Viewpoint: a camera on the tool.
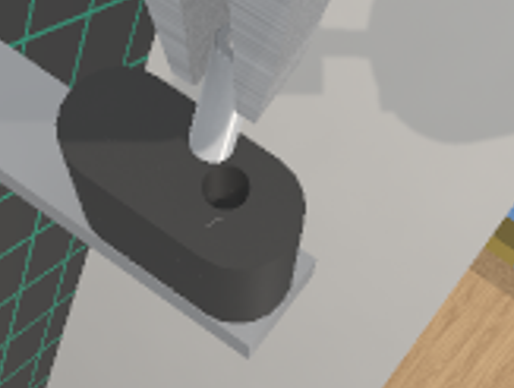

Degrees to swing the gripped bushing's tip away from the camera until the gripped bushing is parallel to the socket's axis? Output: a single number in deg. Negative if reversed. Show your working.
If it were straight, the gripped bushing would be seen about 28° from end-on
It's seen about 38° from end-on
Its tail end leans 38 - 28 = 10° further from the camera, so its tip points nearer to the camera
Answer: 10
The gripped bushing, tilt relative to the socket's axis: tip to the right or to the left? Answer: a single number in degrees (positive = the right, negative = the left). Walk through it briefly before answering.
Tip at (211, 143)
10 mm back along its center line: (224, 96)
If it were straight, that would be at (210, 106)
The difference has a component of 14.9 px to the right
At about 7.53 px/mm, that's 14.9 / 7.53 = 2.0 mm
Its tail end leans asin(2.0 / 10) = 12° that way, so its tip points to the left
Answer: -12
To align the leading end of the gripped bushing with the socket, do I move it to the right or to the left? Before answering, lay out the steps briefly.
Tip at (211, 143), socket at (226, 187)
Gap along the axis ≈ 17.5 mm
Pushed straight in, it lands at (212, 195)
Its miss has a component of 13.3 px to the left
Scale that way ≈ 6.2 px/mm
Offset = 13.3 / 6.2 = 2.1 mm
Answer: Right
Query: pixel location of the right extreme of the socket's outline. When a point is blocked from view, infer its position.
(250, 187)
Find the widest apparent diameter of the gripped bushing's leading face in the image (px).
46
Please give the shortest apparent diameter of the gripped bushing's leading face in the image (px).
37
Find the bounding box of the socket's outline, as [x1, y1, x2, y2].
[201, 164, 250, 210]
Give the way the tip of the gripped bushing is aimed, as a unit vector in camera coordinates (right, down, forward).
[-0.21, 0.37, 0.91]
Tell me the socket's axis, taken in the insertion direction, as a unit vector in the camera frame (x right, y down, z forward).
[-0.01, 0.21, 0.98]
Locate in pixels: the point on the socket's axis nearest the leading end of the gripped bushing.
(226, 133)
